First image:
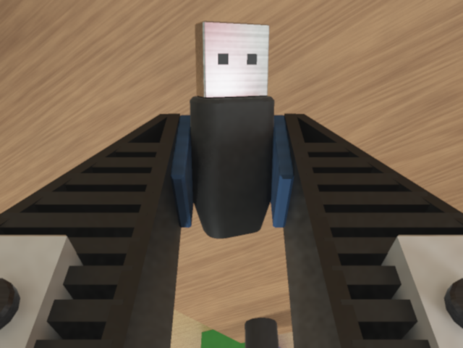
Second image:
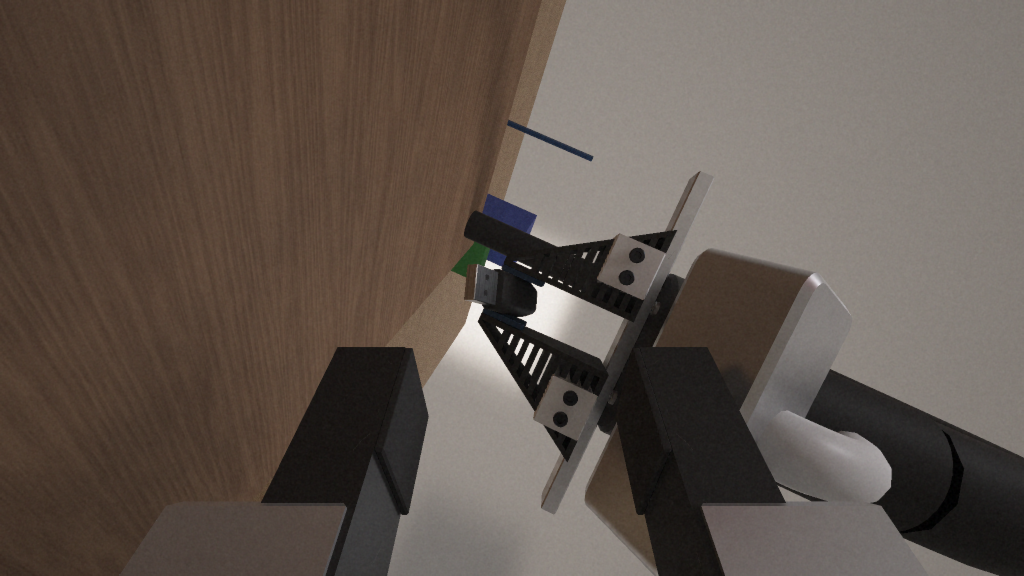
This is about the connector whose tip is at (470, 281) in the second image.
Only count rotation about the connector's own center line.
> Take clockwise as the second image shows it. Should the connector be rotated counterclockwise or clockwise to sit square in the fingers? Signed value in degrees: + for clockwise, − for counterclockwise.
24
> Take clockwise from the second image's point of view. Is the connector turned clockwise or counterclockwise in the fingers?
counterclockwise
